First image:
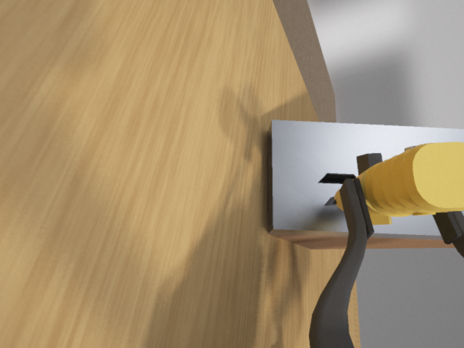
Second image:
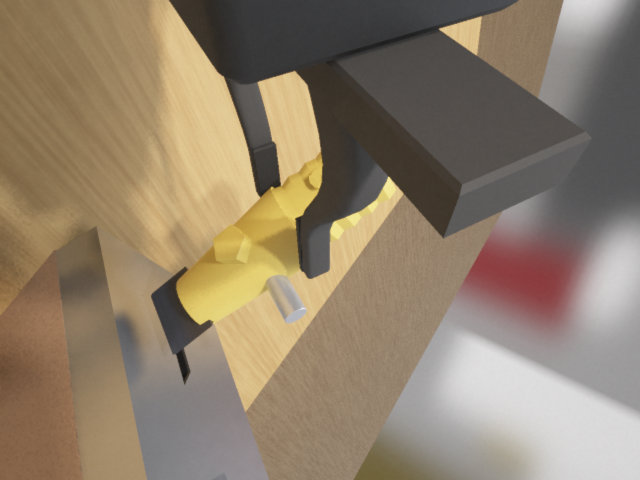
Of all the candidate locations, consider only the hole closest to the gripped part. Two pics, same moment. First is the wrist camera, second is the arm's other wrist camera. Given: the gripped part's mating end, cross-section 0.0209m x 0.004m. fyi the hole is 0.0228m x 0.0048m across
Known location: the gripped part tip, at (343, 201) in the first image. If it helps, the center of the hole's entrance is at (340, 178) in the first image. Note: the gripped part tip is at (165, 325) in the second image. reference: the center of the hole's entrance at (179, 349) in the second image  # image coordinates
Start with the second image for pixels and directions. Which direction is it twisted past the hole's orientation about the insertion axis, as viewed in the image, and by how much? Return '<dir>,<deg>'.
counterclockwise,4
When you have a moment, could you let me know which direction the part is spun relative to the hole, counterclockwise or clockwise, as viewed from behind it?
Counterclockwise
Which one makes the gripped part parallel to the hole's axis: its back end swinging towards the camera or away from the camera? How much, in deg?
6 degrees away
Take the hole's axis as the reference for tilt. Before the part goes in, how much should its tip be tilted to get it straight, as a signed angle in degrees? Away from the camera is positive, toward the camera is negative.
-6°
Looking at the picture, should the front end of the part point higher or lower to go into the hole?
higher
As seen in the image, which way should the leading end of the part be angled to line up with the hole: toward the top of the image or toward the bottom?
top
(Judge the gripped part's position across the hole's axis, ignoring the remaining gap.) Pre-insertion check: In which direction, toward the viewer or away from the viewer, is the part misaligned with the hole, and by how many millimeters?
Toward the viewer, 10.6 mm
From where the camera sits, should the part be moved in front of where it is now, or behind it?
behind
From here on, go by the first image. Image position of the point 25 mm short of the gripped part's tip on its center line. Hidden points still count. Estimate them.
(365, 195)
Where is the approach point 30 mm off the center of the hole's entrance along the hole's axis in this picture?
(367, 157)
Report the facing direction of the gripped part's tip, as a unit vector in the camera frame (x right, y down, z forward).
[0.00, 0.18, 0.98]
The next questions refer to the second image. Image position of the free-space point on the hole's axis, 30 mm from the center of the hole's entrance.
(261, 300)
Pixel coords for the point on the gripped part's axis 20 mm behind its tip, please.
(218, 283)
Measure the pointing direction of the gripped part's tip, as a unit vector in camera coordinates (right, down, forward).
[-0.78, 0.61, 0.13]
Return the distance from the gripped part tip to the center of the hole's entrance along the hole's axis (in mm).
5.1
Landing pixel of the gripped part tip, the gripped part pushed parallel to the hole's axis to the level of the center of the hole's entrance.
(150, 334)
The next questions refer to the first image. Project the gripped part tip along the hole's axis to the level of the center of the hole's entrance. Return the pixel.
(339, 203)
